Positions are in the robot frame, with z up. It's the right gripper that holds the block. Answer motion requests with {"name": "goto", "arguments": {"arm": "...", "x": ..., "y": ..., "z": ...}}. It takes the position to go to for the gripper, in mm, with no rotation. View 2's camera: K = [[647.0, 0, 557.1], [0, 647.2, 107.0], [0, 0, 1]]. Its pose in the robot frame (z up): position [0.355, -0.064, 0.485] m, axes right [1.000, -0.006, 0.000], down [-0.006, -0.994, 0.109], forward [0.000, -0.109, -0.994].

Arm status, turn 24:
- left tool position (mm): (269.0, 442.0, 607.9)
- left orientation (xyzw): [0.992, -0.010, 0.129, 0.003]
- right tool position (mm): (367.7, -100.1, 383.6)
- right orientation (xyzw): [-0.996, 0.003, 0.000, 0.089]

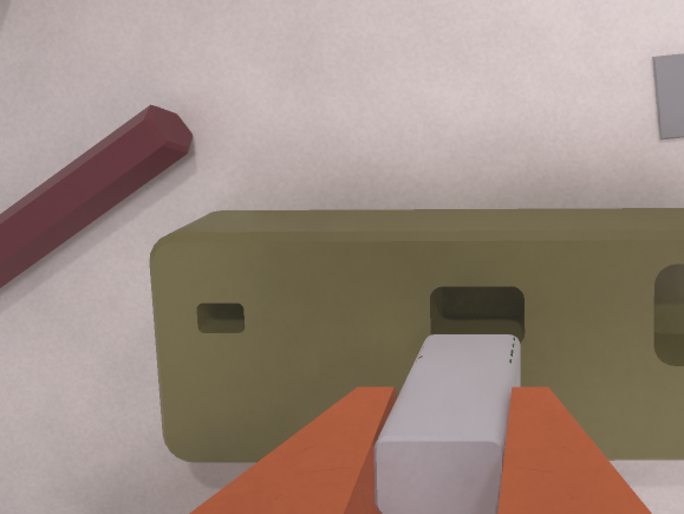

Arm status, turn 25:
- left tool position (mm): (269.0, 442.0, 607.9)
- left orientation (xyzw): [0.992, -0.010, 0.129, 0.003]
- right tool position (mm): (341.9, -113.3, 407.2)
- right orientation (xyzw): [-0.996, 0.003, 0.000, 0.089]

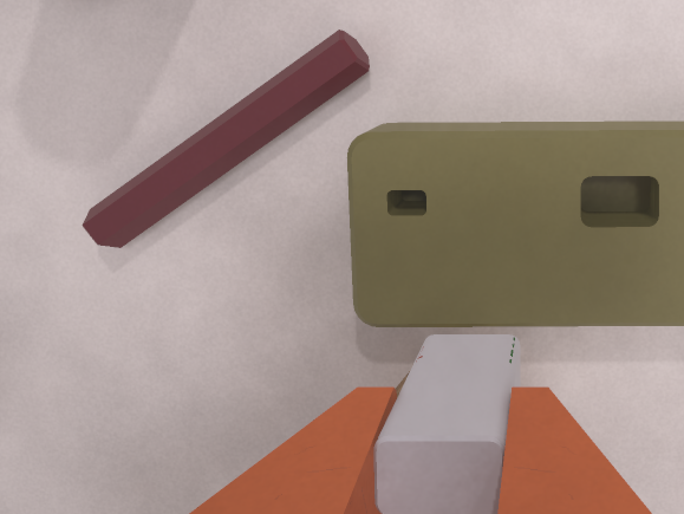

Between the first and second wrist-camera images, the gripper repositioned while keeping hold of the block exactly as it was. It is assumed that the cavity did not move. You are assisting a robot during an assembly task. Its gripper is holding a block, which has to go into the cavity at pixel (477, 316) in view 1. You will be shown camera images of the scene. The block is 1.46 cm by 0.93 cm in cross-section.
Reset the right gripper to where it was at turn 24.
{"name": "goto", "arguments": {"arm": "right", "x": 367.7, "y": -100.1, "z": 383.6}}
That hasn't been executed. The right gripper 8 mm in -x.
{"name": "goto", "arguments": {"arm": "right", "x": 333.9, "y": -113.3, "z": 407.2}}
